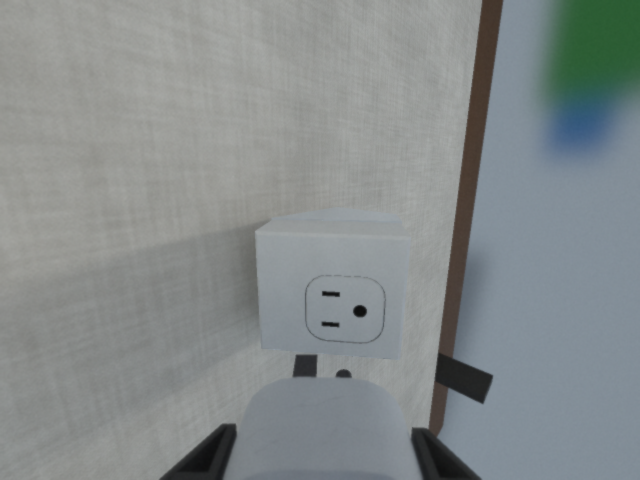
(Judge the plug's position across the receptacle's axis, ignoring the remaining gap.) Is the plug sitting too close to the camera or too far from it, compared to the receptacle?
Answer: Too far
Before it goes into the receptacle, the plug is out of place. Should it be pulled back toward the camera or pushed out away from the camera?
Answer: Pulled back
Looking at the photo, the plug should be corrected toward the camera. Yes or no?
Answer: Yes
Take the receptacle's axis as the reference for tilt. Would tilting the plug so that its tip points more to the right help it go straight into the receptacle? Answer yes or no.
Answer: yes
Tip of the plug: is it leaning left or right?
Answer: Left.
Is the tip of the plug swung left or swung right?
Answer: It's swung left.
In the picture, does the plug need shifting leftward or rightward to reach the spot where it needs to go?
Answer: It needs shifting rightward.
